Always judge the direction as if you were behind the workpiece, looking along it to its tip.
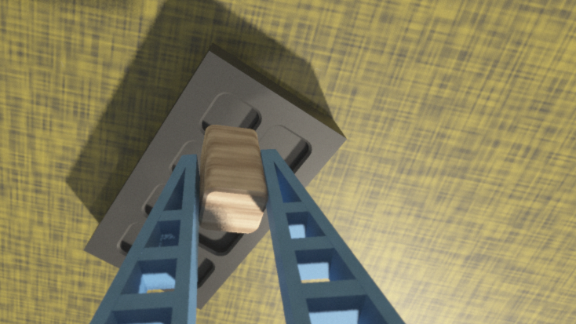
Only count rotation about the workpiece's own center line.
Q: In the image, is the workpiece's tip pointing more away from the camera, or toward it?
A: away
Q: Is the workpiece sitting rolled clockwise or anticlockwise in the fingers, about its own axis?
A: clockwise
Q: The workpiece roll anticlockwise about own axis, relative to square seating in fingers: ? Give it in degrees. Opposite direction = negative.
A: -13
